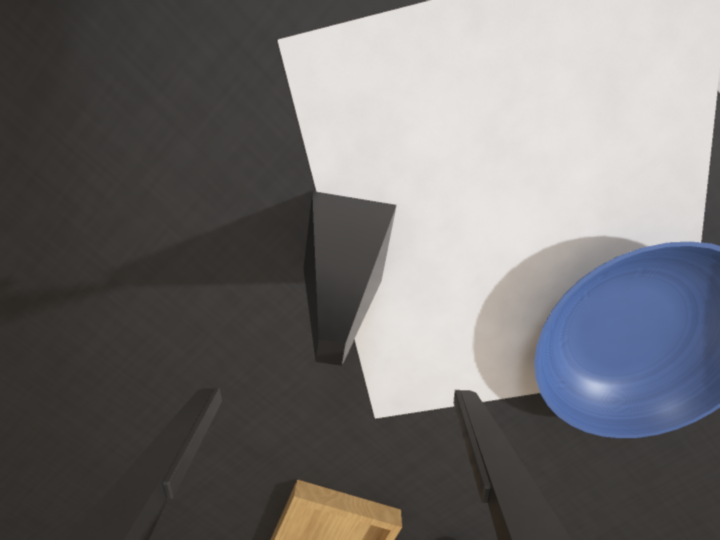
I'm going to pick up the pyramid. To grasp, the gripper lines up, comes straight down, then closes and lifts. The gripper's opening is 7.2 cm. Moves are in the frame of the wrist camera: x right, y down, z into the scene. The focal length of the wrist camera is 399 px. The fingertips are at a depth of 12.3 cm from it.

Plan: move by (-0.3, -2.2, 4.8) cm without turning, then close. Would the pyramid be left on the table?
No.

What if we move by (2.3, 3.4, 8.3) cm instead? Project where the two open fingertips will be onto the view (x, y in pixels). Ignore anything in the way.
(321, 408) and (460, 409)

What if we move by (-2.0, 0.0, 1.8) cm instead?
(182, 379) and (383, 380)

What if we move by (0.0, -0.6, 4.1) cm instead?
(255, 349) and (429, 350)

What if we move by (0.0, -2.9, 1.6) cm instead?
(237, 296) and (442, 296)

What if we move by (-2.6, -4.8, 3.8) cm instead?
(190, 247) and (368, 247)

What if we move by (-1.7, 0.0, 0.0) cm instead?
(167, 394) and (399, 395)

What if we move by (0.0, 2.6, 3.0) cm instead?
(248, 437) and (435, 439)

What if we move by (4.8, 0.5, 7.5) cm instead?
(368, 358) and (513, 358)
